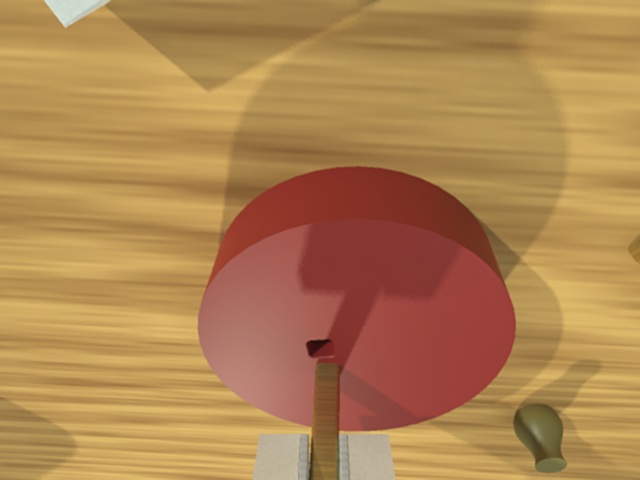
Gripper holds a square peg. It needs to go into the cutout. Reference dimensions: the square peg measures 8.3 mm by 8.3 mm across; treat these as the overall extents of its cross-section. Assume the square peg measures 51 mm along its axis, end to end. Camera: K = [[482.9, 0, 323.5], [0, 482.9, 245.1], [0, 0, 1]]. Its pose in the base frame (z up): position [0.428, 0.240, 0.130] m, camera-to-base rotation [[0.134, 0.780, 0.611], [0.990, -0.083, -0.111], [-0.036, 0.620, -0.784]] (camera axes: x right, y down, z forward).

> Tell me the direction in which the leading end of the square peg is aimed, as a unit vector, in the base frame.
[0.00, 0.00, -1.00]
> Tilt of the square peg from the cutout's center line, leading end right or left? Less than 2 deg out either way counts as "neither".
neither
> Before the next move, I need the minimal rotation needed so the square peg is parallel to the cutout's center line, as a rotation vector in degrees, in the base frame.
[0, 0, 0]
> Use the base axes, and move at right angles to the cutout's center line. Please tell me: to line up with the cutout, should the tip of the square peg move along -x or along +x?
-x
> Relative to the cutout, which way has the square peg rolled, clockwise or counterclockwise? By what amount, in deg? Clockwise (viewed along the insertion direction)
clockwise, 8 deg
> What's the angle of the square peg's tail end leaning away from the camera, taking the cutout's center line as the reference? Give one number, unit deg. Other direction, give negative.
0
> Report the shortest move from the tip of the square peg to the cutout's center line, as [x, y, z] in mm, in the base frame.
[-11.4, -0.8, 0.0]
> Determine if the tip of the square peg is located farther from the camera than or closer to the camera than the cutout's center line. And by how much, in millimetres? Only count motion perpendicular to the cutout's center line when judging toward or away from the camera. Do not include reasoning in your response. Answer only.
farther, 11.1 mm
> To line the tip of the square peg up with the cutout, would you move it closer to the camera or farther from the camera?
closer
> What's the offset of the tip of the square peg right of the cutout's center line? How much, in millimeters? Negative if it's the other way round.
2.6
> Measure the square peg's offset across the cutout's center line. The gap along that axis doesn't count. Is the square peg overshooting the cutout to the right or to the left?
right
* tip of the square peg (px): (327, 371)
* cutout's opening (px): (320, 349)
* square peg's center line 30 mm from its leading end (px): (324, 456)
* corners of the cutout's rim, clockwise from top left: (305, 341), (332, 339), (335, 356), (310, 358)
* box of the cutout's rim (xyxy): [305, 339, 335, 358]
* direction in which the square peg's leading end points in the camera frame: [0.04, -0.62, 0.78]
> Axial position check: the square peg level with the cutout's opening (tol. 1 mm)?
yes
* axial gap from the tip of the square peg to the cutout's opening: 0.1 mm
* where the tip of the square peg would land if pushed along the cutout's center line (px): (327, 370)
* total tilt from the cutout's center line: 0 deg
